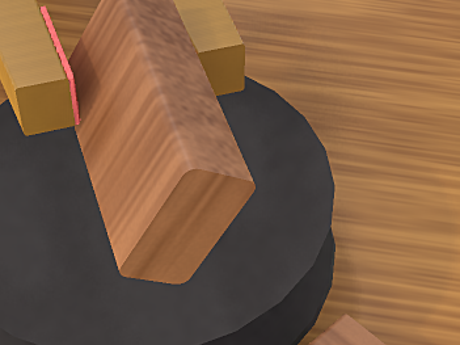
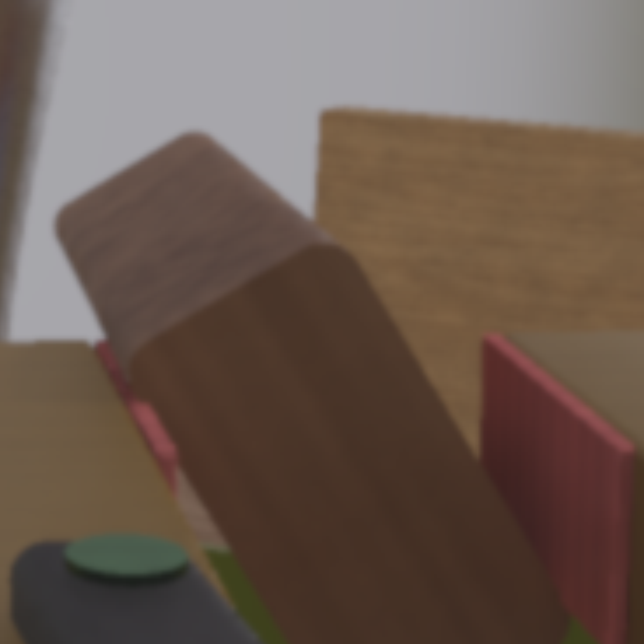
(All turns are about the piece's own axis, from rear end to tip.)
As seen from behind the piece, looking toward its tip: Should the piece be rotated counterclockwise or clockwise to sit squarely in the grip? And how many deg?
31 degrees clockwise
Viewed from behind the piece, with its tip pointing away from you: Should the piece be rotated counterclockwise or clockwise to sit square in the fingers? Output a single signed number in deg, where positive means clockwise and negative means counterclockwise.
+31
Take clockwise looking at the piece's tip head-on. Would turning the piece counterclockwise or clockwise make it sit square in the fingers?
counterclockwise
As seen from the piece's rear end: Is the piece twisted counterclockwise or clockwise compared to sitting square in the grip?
counterclockwise
